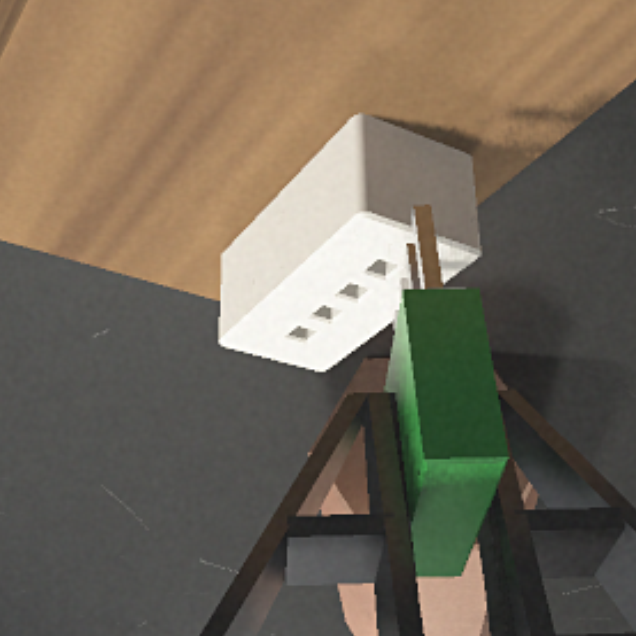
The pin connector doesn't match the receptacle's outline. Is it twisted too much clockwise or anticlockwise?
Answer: anticlockwise
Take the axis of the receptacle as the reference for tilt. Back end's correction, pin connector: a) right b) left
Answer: b
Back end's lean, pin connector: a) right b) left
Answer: a
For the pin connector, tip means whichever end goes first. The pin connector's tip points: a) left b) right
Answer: a
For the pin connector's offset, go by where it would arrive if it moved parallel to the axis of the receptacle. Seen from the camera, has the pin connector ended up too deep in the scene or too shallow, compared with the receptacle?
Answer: Too shallow
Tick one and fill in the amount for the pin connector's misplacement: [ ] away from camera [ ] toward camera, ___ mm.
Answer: Toward camera, 10 mm
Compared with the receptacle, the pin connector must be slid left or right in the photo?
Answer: Left
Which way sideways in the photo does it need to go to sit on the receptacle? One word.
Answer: left
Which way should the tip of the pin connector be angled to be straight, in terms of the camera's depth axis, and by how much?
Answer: Toward the camera, 6.4°
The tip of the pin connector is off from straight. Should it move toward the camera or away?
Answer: toward
